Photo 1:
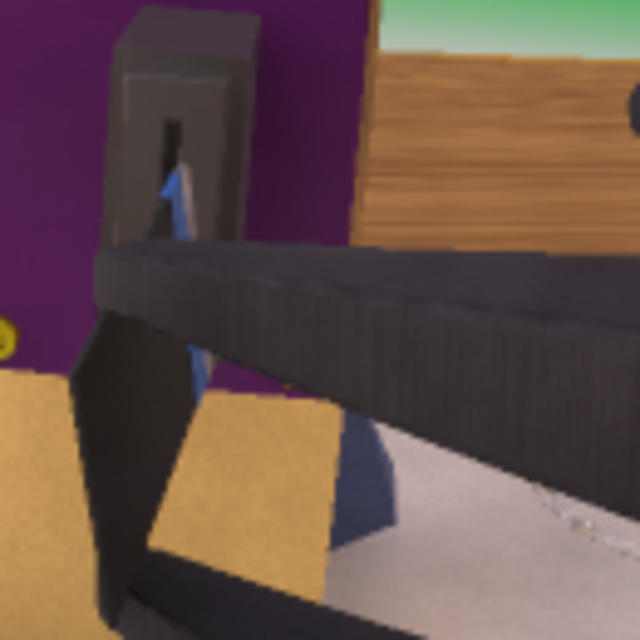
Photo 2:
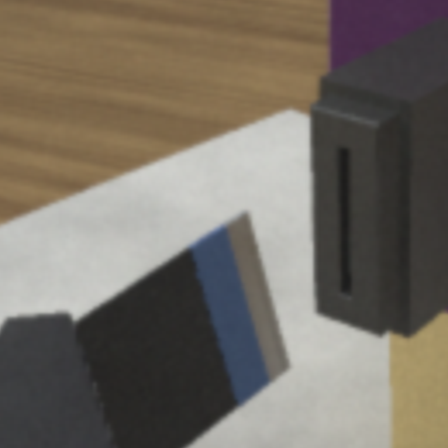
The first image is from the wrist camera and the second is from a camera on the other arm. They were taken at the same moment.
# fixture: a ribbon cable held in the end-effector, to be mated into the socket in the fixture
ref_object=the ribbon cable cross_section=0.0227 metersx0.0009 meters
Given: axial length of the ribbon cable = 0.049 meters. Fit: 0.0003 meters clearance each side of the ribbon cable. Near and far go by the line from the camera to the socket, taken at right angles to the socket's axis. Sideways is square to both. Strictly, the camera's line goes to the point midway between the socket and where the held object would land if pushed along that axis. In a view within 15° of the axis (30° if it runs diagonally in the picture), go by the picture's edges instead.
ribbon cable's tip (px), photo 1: (196, 266)
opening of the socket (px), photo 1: (165, 220)
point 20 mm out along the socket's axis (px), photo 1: (147, 271)
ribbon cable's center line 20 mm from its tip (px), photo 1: (161, 348)
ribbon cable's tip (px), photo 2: (267, 291)
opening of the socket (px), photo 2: (344, 224)
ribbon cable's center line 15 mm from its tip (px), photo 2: (184, 350)
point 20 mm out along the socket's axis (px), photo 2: (255, 282)
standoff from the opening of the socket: 24.0 mm
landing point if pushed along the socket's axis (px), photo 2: (374, 219)
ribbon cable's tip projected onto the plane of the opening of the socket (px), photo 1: (212, 205)
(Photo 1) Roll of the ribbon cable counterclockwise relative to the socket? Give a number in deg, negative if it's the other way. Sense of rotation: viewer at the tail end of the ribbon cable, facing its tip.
10
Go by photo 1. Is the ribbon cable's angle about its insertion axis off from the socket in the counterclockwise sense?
Yes.
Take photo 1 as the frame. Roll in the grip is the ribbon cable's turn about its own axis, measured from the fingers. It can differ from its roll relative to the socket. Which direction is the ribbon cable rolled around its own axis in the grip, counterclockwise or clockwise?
counterclockwise
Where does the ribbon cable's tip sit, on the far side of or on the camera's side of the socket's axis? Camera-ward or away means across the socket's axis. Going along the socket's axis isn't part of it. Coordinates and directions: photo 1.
camera's side
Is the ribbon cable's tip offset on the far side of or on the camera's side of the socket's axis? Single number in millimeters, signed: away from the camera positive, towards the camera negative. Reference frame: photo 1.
-3.4
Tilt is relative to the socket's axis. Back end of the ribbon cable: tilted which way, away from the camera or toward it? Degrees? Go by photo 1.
Away from the camera, 7°
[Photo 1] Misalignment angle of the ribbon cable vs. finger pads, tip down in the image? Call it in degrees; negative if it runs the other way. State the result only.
-9
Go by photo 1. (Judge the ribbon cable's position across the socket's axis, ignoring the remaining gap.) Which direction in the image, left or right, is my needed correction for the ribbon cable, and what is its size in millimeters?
Left, 4.6 mm
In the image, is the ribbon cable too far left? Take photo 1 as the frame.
No
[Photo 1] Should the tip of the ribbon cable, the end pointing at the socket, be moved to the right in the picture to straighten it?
No
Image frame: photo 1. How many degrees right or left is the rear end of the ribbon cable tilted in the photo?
3° left.
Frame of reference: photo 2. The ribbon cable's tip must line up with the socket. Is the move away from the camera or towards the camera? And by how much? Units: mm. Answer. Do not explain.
5.4 mm away
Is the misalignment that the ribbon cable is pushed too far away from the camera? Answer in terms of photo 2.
No
